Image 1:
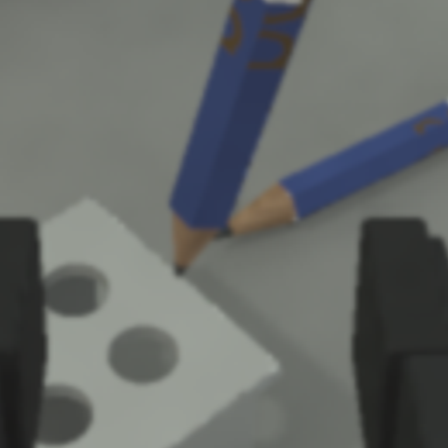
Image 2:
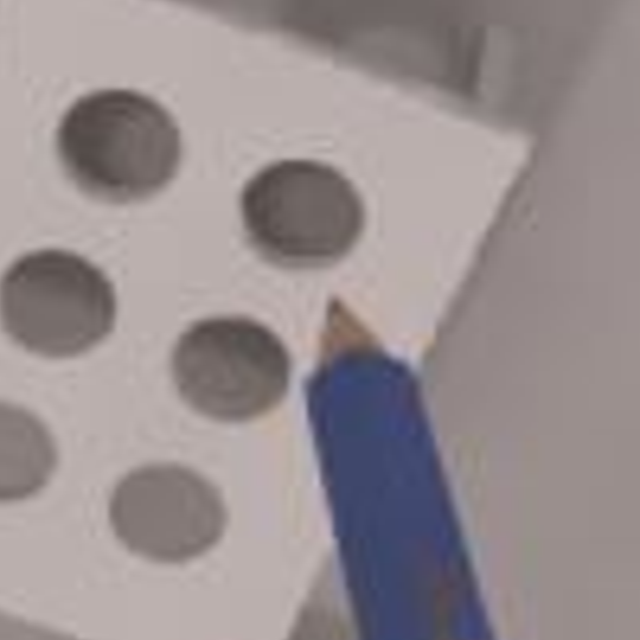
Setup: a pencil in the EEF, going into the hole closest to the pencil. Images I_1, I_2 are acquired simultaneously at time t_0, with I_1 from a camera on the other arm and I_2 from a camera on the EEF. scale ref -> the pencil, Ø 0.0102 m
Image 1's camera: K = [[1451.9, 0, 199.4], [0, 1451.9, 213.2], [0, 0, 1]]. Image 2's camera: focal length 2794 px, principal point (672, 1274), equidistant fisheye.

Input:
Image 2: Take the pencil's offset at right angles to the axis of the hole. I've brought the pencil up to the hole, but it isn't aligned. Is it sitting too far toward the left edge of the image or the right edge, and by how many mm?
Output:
The right edge, 4.8 mm
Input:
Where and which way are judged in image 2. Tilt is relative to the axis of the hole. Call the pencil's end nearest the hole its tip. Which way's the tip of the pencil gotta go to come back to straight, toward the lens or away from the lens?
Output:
Toward
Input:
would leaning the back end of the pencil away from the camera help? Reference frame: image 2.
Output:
yes
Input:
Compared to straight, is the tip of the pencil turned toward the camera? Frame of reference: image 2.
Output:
No
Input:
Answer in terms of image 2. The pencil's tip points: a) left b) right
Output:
a
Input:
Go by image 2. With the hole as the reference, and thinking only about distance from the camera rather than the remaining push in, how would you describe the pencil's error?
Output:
Closer to the camera than the target
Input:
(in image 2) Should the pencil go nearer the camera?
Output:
No
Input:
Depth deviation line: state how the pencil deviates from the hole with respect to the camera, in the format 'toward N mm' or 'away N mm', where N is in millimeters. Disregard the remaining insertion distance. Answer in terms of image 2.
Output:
toward 3.0 mm
